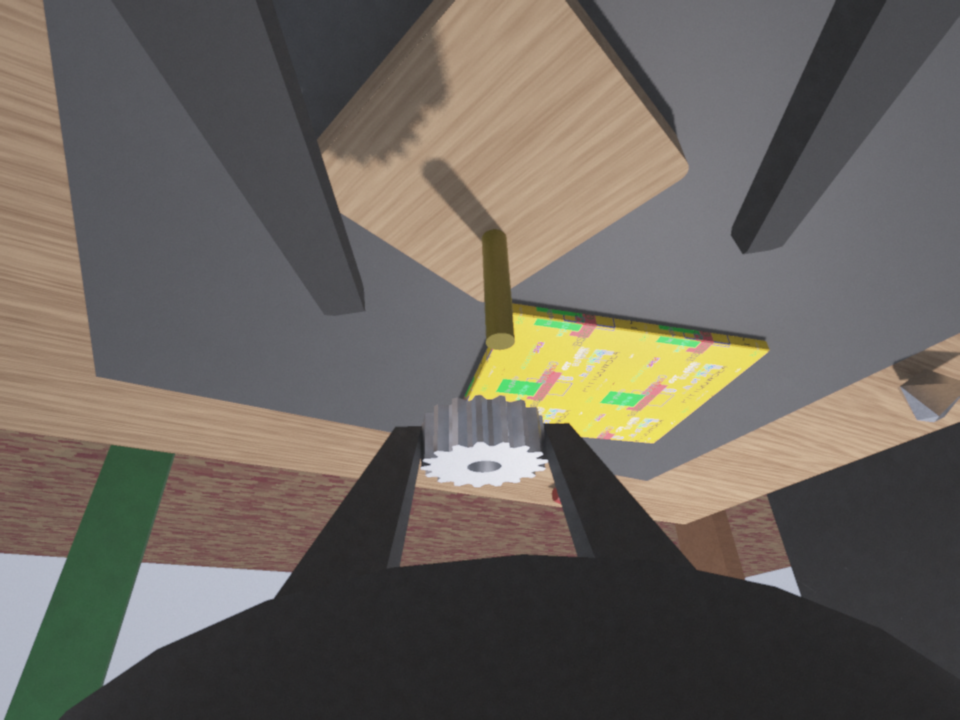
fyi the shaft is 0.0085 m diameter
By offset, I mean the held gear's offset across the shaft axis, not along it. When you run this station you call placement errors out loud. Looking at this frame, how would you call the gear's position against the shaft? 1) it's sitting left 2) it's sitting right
1

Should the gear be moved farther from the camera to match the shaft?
Yes

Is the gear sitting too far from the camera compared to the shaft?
No

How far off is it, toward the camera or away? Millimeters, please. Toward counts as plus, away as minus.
+1 mm

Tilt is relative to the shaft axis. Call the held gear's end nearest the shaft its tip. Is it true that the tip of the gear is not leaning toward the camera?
No
